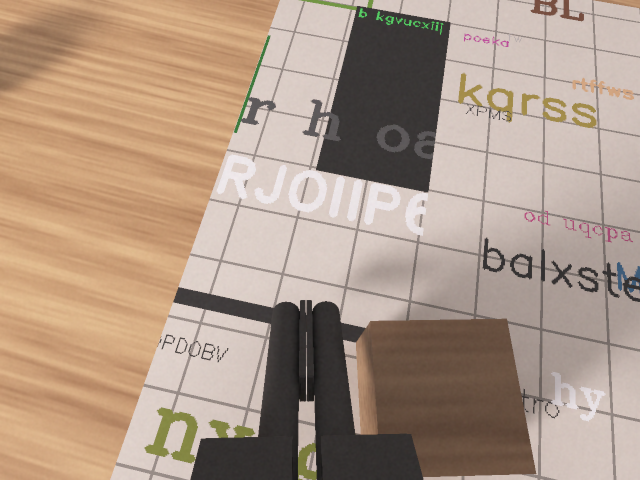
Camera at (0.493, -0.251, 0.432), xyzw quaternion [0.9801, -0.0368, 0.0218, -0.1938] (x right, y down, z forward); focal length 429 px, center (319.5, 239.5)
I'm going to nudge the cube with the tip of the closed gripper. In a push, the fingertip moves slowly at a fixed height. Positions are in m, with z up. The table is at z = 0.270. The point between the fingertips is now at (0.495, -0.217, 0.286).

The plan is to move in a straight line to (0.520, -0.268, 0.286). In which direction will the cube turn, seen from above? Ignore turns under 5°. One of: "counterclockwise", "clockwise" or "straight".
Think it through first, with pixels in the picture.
The push goes from (306, 310) to (397, 467).
In the picture, it goes mostly down.
The center of mass is at (429, 396).
The push's line passes left of the center of mass.
Pushing down, left of the center of mass, turns it counterclockwise.
Answer: counterclockwise

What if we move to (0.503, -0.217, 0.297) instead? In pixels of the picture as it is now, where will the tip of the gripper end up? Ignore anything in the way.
(330, 298)

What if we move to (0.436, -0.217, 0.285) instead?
(130, 323)

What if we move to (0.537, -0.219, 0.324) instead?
(463, 270)
